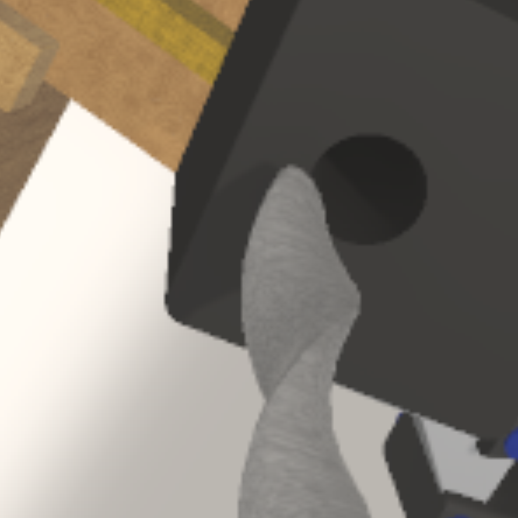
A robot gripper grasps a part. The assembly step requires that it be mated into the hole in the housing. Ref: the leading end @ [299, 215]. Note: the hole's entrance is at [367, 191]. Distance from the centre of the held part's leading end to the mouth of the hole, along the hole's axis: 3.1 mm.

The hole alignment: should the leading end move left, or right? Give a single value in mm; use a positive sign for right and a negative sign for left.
+5.9
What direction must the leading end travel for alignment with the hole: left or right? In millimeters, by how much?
right, 5.9 mm
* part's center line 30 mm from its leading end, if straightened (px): [302, 433]
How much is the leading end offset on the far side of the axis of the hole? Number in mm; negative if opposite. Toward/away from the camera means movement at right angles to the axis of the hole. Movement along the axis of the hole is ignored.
+0.2
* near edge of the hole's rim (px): [366, 134]
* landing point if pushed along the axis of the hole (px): [299, 196]
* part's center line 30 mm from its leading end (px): [304, 466]
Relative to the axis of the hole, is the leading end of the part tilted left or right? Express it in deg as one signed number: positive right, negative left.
0
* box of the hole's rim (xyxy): [307, 134, 427, 245]
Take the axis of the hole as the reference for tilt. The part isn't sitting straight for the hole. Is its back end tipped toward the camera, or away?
Away
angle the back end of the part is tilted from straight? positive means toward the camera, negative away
-6°
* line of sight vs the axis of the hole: 30°
